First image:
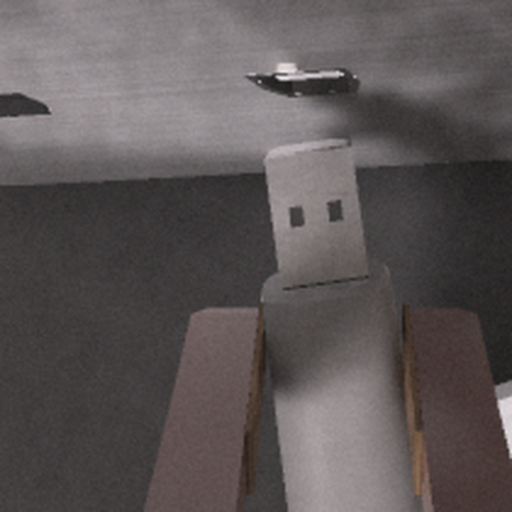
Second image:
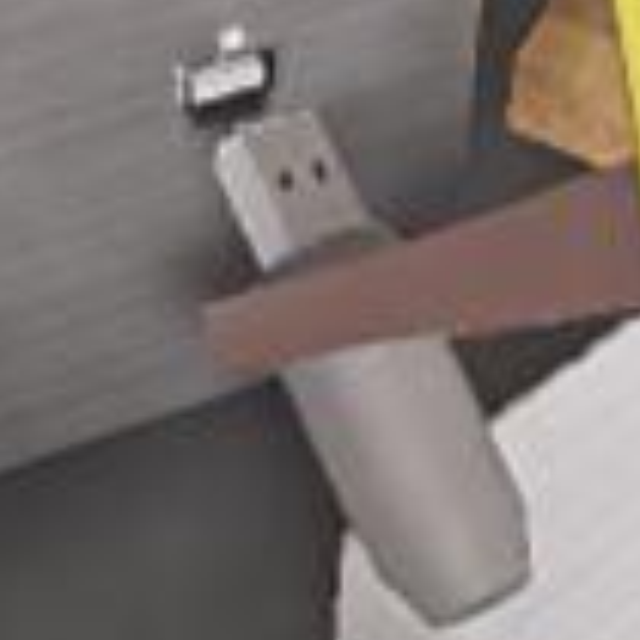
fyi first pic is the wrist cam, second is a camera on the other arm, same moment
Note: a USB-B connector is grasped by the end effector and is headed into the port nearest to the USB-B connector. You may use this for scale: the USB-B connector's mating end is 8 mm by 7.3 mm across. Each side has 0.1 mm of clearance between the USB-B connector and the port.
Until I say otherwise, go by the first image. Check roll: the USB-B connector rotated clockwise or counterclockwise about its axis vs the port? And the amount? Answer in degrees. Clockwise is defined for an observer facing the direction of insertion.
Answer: Clockwise, 16°

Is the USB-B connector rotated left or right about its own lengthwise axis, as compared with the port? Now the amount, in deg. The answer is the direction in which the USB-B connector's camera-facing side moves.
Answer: Right, 16°

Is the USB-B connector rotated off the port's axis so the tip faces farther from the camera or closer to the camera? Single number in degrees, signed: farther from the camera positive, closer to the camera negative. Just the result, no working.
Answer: -17

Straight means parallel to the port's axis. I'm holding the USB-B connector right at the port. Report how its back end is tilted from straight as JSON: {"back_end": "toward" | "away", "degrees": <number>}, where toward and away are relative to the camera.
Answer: {"back_end": "away", "degrees": 17}

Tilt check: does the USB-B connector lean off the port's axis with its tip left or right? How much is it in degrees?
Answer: Left, 8°

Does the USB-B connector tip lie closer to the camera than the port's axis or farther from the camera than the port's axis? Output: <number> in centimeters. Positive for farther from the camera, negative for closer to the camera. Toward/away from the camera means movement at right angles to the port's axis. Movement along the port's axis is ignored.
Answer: 0.00
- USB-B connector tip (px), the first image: (307, 146)
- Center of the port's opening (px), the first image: (308, 83)
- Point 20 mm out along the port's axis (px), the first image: (306, 303)
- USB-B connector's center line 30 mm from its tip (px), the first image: (352, 477)
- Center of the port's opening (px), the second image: (231, 90)
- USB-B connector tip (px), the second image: (257, 138)
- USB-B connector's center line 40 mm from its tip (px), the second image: (461, 561)
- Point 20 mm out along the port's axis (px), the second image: (325, 256)
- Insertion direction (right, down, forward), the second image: [-0.40, -0.69, 0.60]
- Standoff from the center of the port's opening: 0.60 cm
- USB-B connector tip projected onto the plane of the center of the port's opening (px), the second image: (230, 90)
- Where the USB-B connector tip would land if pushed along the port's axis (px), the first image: (308, 83)
